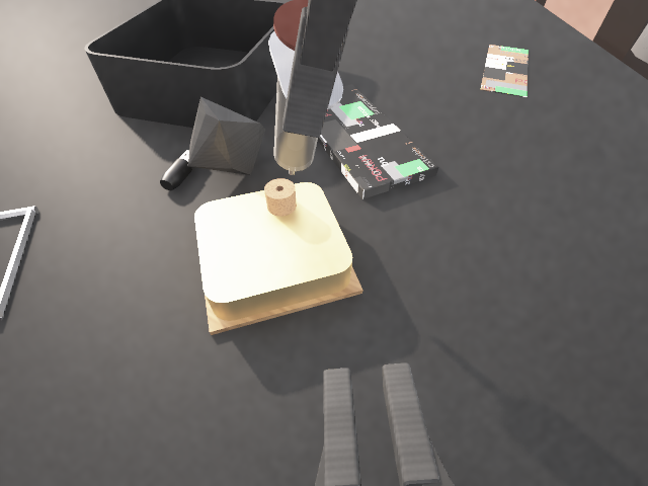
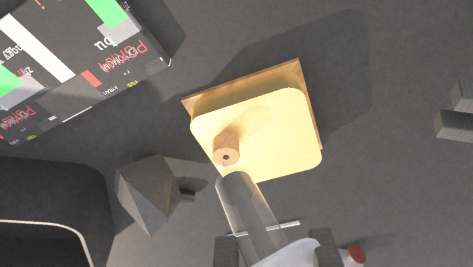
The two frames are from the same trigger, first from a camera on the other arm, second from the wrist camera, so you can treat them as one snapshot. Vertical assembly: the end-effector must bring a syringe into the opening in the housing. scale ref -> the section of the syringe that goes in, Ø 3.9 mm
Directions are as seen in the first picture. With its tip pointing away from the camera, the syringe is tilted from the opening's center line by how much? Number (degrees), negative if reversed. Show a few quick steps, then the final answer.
If it were straight, the syringe would be seen about 51° from end-on
It's seen about 33° from end-on
Its rear end leans 51 - 33 = 18° toward the camera, so its tip points away from the camera
Final answer: 18

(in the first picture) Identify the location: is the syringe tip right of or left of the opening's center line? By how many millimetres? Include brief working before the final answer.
Tip at [291, 172], opening at [279, 188]
Gap along the axis ≈ 10.7 mm
Pushed straight in, it lands at [292, 188]
Its miss has a component of 13.1 px right
Scale that way ≈ 1.86 px/mm
Offset = 13.1 / 1.86 = 7.0 mm
Final answer: right, 7.0 mm

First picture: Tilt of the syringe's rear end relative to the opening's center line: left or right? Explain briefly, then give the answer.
Tip at [291, 172]
20 mm back along its center line: [294, 149]
If it were straight, that would be at [288, 139]
The difference has a component of 4.8 px right
At about 2.12 px/mm, that's 4.8 / 2.12 = 2.3 mm
Its rear end leans asin(2.3 / 20) = 7° that way, so its tip points left
Final answer: right
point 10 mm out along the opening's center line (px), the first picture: [277, 173]
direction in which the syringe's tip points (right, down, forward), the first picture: [-0.15, 0.38, 0.91]
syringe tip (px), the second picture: [224, 163]
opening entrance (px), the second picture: [226, 157]
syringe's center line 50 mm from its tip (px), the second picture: [258, 235]
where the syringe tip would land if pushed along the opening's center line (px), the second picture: [224, 149]

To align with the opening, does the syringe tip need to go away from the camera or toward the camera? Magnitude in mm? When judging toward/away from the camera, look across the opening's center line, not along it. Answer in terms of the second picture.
away, 7.1 mm

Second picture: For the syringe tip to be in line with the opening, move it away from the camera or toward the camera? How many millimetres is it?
away, 7.1 mm

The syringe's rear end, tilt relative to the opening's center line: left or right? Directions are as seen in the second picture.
right

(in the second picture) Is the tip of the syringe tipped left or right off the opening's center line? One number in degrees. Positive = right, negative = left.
-17
